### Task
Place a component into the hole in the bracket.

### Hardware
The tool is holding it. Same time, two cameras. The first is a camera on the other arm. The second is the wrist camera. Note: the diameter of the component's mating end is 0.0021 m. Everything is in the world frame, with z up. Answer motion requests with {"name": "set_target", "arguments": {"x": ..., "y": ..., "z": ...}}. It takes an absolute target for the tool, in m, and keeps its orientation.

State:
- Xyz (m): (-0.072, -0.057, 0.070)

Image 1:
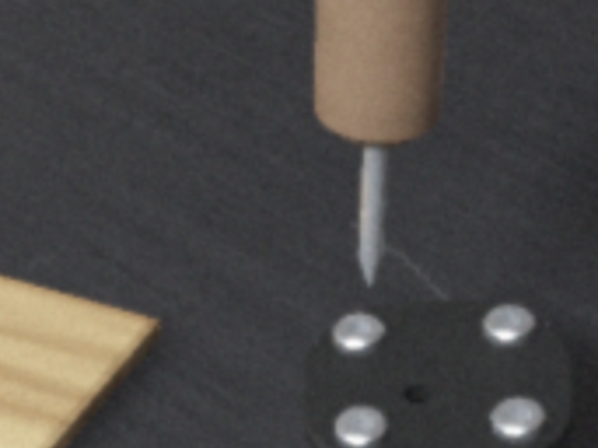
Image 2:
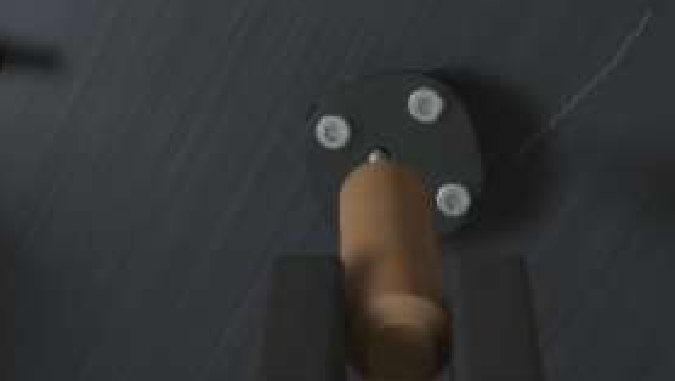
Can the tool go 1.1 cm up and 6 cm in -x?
{"name": "set_target", "arguments": {"x": -0.132, "y": -0.057, "z": 0.081}}
